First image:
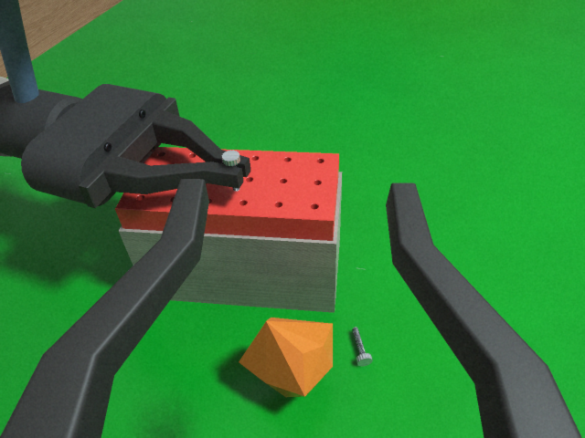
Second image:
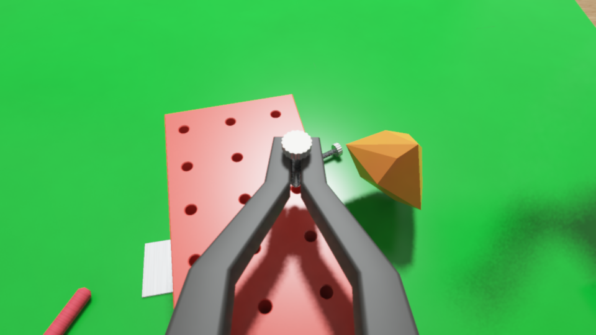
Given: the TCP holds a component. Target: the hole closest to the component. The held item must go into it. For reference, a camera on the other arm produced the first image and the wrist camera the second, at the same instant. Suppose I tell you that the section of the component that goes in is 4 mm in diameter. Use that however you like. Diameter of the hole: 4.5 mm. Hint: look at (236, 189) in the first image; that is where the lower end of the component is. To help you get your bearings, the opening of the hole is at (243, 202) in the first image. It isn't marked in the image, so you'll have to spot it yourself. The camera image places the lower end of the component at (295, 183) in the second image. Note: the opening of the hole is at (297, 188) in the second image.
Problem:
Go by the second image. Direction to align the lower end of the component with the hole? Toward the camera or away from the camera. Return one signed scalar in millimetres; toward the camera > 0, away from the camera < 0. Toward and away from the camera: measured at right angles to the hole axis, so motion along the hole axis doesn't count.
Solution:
-3.3

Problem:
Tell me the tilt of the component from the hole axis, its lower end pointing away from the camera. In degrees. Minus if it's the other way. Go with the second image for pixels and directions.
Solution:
0
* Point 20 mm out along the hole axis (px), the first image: (238, 176)
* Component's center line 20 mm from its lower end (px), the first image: (231, 161)
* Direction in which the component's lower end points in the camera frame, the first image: [0.05, 0.70, 0.71]
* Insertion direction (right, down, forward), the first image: [0.04, 0.70, 0.71]
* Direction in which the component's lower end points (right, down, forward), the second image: [-0.01, 0.58, 0.81]
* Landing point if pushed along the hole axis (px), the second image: (295, 195)
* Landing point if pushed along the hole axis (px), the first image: (238, 200)
